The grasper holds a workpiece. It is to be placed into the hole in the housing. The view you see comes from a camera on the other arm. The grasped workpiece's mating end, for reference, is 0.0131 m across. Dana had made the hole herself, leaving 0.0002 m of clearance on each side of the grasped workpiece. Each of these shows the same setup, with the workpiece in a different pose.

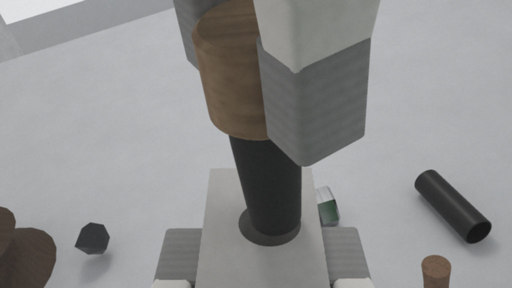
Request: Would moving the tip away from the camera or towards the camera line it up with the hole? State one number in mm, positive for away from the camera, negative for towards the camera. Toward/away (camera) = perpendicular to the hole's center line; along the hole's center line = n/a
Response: -0.9
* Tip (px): [275, 214]

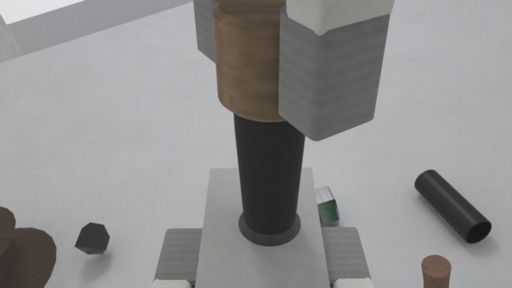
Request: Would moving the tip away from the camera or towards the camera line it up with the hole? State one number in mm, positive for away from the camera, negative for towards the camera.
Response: 0.0
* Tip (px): [269, 215]

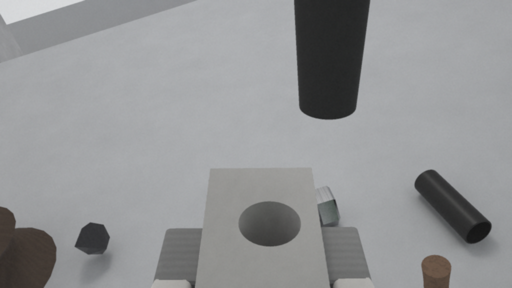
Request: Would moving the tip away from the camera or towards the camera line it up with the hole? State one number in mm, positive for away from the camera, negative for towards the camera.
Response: -8.3
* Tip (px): [327, 105]

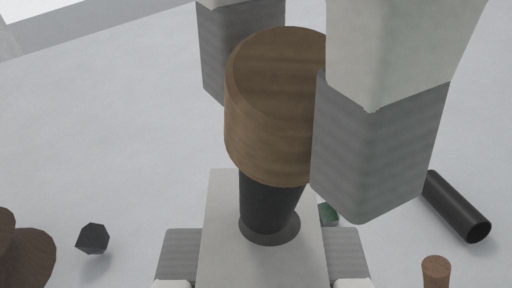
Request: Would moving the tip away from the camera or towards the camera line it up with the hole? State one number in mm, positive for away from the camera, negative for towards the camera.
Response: -1.4
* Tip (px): [265, 210]

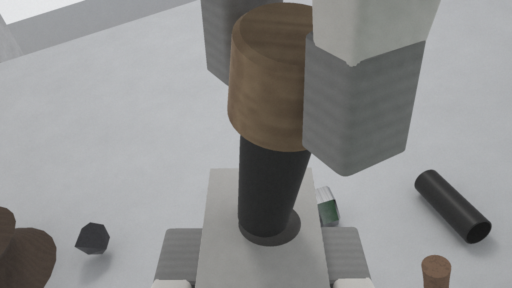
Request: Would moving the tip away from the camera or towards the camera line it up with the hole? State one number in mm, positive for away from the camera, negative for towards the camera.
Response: -0.9
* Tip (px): [263, 215]

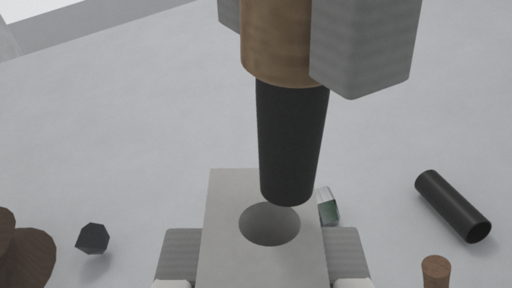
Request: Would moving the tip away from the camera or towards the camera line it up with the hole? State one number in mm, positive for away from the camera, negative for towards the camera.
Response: -2.7
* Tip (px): [286, 188]
